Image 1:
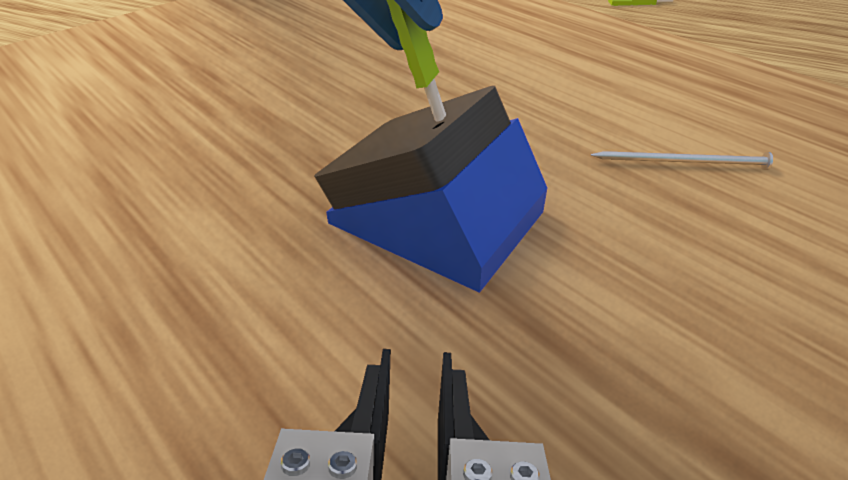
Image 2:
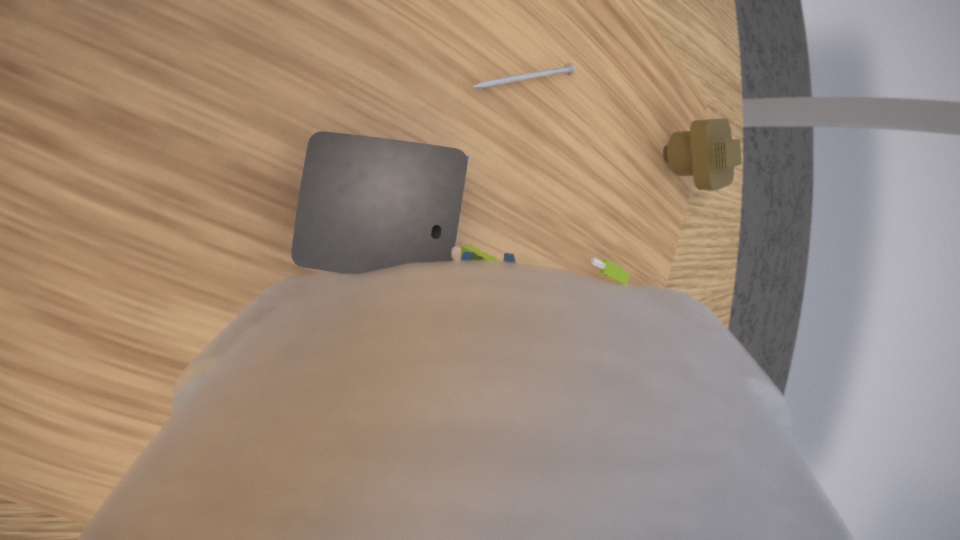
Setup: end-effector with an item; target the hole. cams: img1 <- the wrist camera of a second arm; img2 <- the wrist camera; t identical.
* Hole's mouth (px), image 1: (438, 125)
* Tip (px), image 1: (440, 117)
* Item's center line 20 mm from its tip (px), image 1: (421, 58)
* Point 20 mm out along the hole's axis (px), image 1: (412, 70)
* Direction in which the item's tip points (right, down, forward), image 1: [0.31, 0.76, 0.58]
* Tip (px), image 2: (455, 252)
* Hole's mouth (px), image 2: (436, 232)
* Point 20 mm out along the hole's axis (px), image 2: (436, 231)
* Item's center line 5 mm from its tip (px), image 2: (459, 255)
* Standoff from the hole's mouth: 4 mm
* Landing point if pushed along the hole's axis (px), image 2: (455, 252)
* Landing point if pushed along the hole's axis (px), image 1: (445, 128)
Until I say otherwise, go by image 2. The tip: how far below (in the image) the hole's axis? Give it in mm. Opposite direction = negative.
8
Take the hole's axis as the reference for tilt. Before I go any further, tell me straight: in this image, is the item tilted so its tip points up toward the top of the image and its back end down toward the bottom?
Yes
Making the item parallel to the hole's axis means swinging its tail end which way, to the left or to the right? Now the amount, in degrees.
Left, 13 degrees
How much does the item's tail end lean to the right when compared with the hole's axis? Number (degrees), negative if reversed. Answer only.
13
